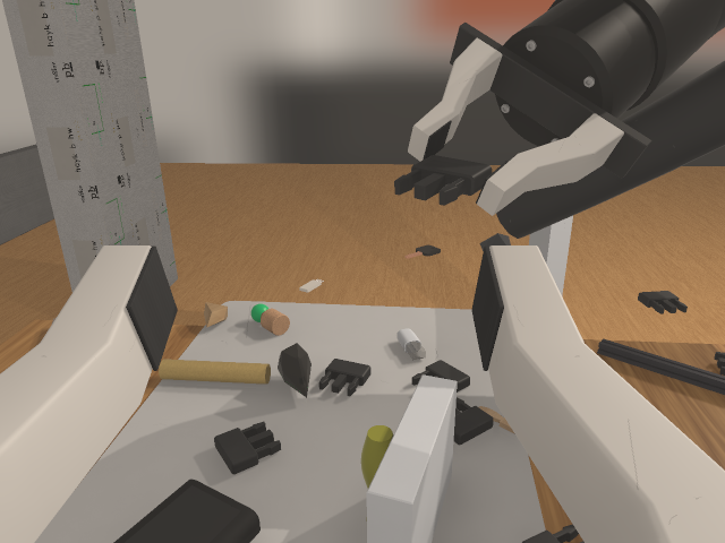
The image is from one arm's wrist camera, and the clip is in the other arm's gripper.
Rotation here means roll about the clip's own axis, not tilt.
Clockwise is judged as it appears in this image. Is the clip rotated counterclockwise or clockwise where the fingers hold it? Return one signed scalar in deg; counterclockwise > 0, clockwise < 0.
26

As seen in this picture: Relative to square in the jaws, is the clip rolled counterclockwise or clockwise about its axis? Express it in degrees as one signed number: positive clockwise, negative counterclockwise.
-26

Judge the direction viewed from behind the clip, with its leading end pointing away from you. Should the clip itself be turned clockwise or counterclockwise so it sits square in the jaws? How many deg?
26° counterclockwise
